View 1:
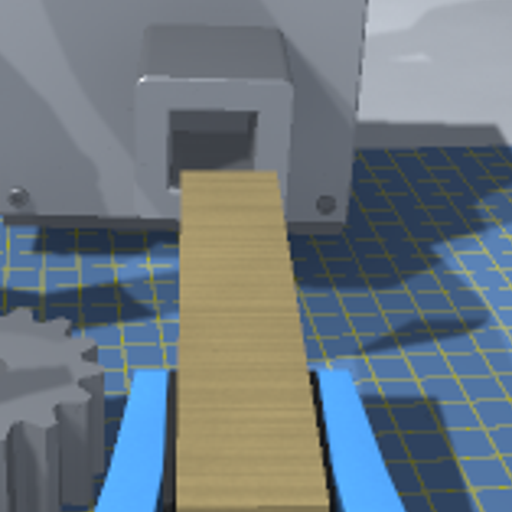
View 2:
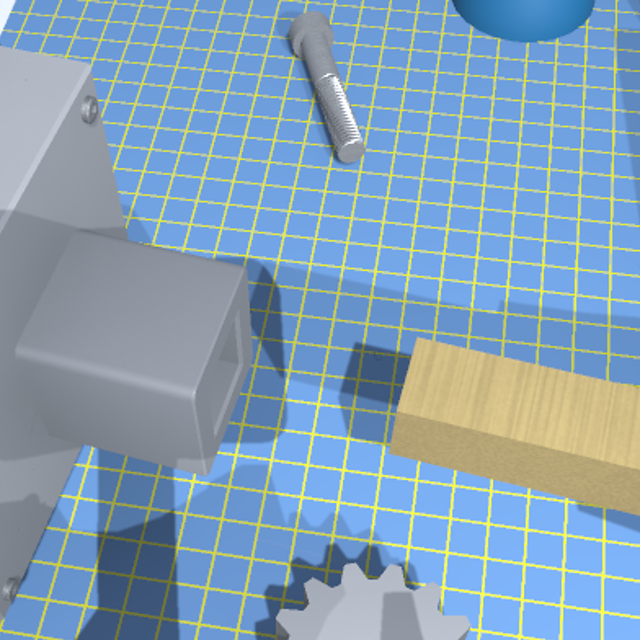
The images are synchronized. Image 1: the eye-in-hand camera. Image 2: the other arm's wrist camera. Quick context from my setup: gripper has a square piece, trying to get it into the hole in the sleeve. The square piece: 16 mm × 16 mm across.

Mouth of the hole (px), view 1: (213,152)
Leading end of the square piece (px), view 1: (228,213)
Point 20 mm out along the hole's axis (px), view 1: (214,197)
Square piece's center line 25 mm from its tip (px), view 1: (233,291)
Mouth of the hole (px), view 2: (226,375)
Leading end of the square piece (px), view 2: (402,396)
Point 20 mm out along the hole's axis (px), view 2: (326,399)
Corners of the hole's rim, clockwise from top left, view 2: (237,314), (242,365), (215,433), (209,386)
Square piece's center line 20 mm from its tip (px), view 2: (510,422)
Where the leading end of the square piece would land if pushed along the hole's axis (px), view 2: (228,354)
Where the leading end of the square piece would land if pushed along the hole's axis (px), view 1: (224,135)
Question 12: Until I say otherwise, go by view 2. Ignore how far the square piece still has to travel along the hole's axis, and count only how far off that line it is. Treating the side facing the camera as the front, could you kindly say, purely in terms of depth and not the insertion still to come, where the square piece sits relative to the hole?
In front of it
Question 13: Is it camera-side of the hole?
Yes.
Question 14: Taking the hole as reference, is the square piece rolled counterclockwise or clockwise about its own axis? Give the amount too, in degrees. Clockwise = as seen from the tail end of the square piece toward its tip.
2° counterclockwise
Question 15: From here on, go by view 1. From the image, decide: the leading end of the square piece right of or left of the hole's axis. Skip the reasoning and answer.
Right
